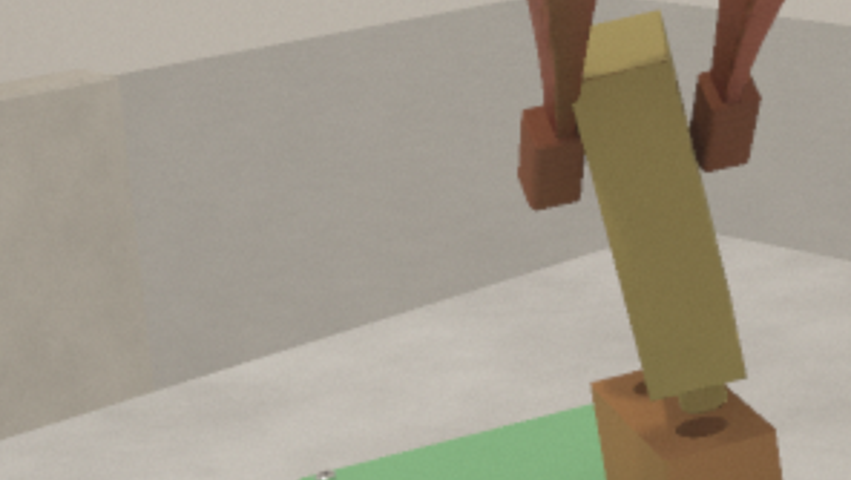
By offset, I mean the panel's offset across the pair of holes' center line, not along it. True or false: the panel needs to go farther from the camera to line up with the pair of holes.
False

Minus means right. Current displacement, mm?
-4.8 mm

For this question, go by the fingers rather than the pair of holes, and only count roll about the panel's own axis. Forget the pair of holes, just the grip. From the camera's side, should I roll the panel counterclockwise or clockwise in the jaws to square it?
counterclockwise

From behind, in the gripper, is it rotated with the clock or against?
with

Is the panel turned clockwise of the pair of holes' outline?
Yes.

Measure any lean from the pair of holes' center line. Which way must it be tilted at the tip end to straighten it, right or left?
left

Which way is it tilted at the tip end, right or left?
right

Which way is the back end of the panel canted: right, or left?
It's canted left.
